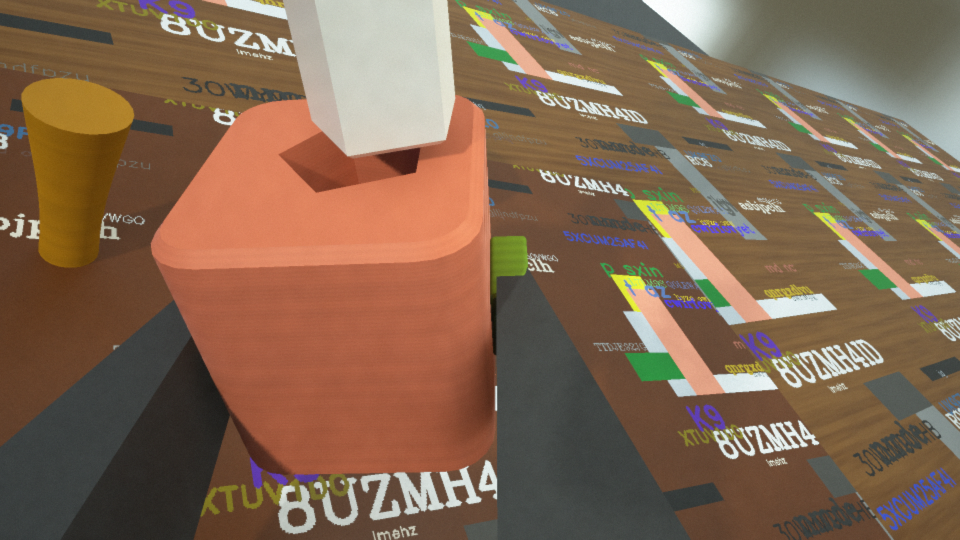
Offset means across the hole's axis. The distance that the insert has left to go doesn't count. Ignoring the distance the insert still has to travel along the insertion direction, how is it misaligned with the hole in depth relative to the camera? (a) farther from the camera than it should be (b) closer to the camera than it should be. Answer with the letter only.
b
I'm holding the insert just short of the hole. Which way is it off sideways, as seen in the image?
Right.
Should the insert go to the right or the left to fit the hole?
It should go to the left.
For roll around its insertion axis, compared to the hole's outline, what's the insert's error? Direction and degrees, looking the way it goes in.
Clockwise 3°
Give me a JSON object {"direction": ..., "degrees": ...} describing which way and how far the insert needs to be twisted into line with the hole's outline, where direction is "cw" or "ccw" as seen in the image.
{"direction": "ccw", "degrees": 3}
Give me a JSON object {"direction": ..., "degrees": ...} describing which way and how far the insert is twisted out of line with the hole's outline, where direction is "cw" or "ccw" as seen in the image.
{"direction": "cw", "degrees": 3}
